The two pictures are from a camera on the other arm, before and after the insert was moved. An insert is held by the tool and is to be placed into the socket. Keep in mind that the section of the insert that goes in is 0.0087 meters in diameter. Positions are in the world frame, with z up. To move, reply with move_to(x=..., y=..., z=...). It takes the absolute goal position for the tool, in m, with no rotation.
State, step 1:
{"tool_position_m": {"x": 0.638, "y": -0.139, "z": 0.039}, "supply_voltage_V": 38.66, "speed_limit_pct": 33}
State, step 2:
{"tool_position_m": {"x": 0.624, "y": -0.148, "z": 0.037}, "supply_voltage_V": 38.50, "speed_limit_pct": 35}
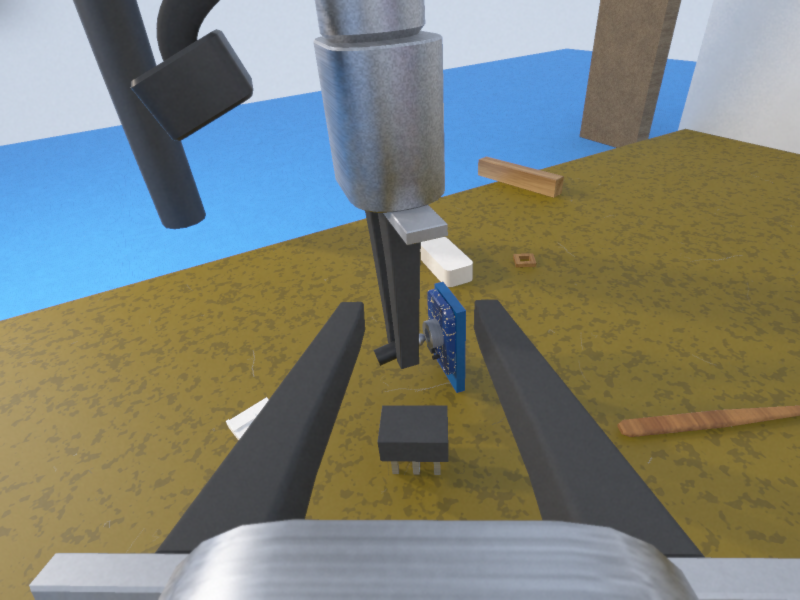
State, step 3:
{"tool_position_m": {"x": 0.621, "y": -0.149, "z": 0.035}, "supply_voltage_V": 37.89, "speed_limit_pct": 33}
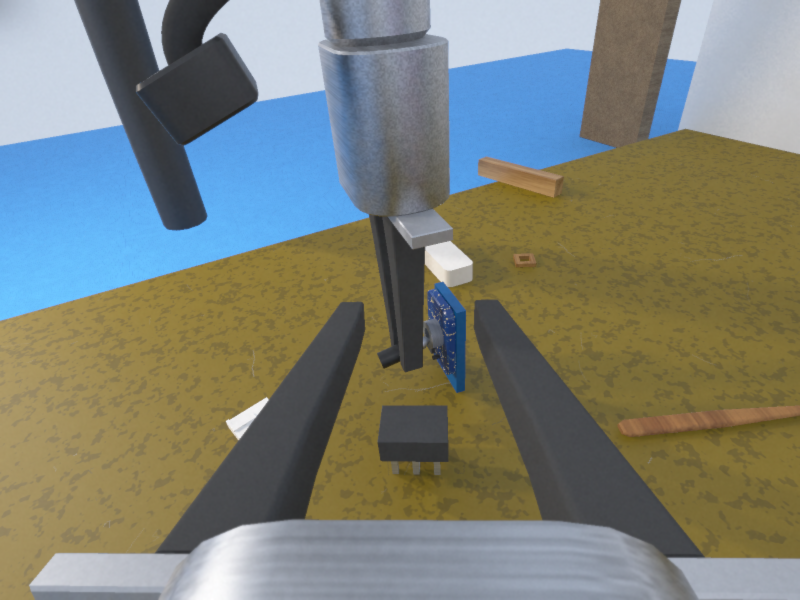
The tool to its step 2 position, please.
move_to(x=0.624, y=-0.148, z=0.037)
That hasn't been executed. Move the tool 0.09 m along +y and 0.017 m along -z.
move_to(x=0.621, y=-0.059, z=0.018)
